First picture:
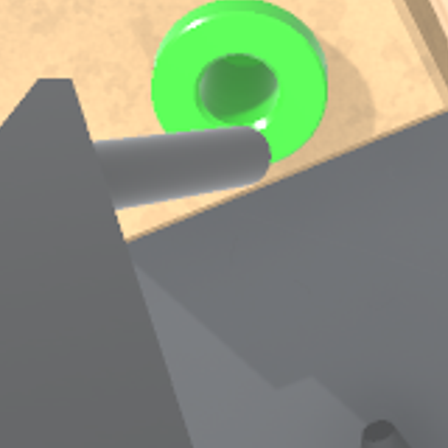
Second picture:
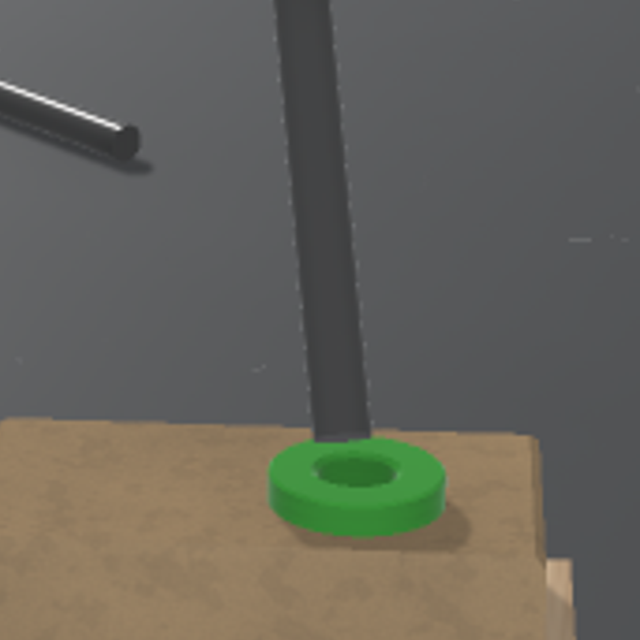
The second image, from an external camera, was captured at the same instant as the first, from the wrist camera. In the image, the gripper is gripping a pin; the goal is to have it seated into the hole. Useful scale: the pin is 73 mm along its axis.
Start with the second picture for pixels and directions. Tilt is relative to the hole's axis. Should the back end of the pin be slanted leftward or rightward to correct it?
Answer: It should be slanted rightward.
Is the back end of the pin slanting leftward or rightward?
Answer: It slants leftward.
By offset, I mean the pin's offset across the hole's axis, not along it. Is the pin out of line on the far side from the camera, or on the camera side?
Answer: On the camera side, 5.2 mm.
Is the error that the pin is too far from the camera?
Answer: No
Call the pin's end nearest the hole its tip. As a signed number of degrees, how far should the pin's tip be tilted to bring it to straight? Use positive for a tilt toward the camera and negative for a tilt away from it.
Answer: -31°
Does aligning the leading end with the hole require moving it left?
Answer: no
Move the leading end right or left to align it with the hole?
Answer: right
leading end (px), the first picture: [242, 155]
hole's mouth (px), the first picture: [239, 93]
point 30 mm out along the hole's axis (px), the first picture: [227, 215]
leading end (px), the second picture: [342, 438]
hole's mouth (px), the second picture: [356, 468]
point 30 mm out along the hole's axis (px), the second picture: [358, 251]
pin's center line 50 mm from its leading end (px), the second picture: [307, 58]
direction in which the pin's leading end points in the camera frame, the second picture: [0.05, 0.97, -0.25]
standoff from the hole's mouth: 0.0065 m
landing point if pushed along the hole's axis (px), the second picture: [342, 484]
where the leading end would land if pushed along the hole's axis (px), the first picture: [244, 131]
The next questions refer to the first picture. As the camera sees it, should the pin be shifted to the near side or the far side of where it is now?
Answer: the near side
